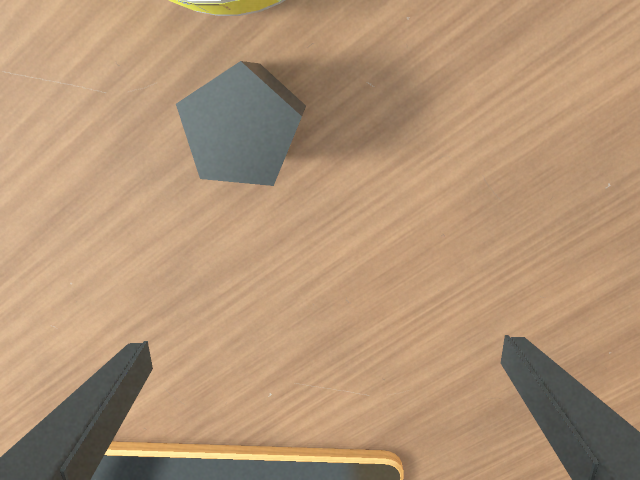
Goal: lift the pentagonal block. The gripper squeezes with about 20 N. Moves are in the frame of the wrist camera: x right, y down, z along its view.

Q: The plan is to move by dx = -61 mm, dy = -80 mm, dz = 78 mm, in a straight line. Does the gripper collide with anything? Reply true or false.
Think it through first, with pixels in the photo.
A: Path of the gripper's tip: (325, 351) to (168, 96)
Height above the table: 90 mm to -11 mm
After 98 mm, a finger hits the pentagonal block at (294, 131).
Answer: true
